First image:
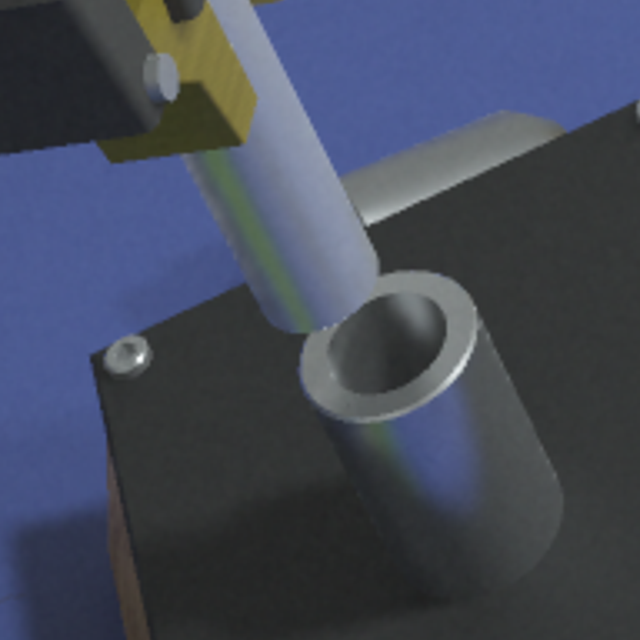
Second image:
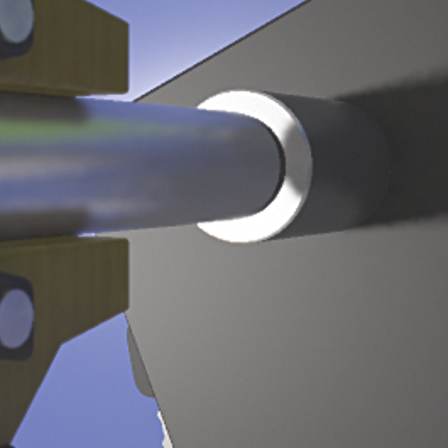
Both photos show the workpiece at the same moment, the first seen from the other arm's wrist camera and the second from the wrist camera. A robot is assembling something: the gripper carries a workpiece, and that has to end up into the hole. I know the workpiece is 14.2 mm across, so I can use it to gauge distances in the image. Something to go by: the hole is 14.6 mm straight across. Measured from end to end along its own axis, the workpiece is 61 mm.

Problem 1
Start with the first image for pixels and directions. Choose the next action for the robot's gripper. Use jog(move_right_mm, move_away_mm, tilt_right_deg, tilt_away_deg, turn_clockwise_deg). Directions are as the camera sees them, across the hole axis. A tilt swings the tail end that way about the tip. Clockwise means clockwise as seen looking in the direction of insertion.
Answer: jog(3.7, -2.0, 0, 0, 0)
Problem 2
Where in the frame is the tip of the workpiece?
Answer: (322, 288)
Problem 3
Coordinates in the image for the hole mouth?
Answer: (386, 342)
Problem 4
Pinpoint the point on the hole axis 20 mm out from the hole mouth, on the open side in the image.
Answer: (324, 219)
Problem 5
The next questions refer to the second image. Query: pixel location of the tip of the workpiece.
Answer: (231, 166)
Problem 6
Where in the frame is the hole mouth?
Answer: (237, 166)
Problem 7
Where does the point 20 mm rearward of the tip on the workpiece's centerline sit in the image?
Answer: (149, 166)
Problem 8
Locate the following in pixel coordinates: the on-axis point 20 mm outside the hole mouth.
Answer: (162, 166)
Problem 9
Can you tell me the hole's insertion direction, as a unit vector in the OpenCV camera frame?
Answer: [0.61, 0.00, 0.79]
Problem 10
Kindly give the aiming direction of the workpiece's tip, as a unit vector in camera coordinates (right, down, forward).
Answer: [0.61, 0.00, 0.79]
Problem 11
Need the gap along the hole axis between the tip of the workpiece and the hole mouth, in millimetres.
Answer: 9.6
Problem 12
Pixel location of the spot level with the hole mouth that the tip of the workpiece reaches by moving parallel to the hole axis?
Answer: (264, 165)
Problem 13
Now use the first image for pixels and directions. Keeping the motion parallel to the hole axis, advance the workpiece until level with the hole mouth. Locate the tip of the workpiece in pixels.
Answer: (352, 346)
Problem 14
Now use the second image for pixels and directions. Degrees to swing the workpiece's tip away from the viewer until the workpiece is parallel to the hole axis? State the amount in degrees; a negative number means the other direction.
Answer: 0
